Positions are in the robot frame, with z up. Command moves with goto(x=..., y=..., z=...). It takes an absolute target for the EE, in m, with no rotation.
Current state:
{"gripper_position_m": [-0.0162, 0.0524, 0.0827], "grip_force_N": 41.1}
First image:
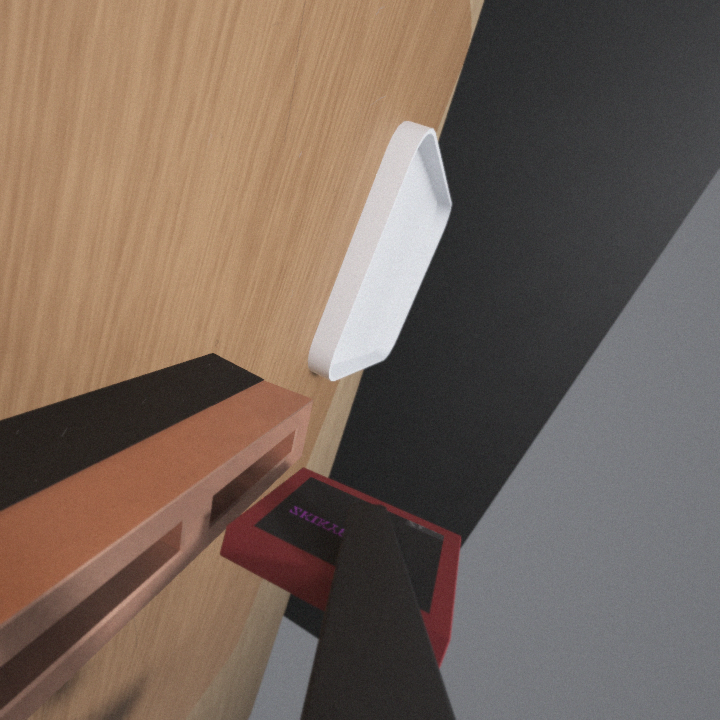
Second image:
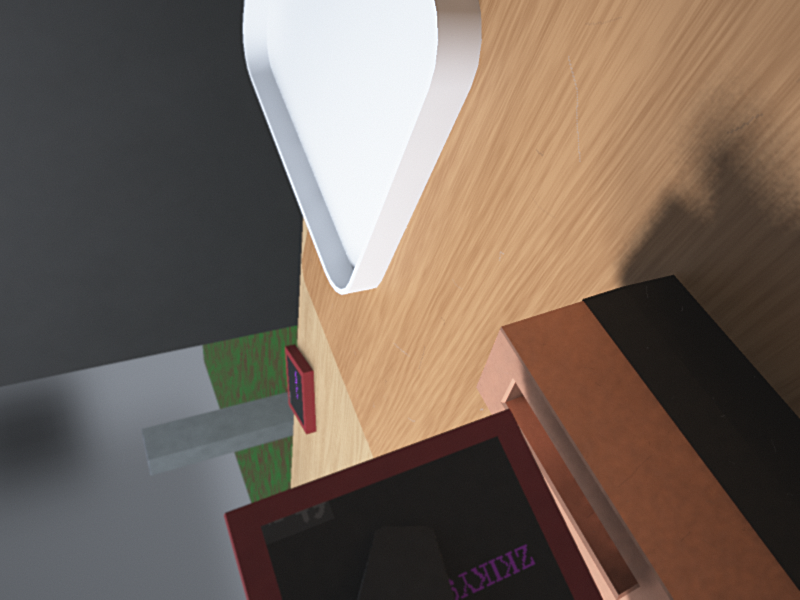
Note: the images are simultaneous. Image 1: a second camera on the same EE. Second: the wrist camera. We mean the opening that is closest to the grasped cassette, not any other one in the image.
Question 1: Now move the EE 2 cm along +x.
goto(x=0.0038, y=0.0524, z=0.0827)
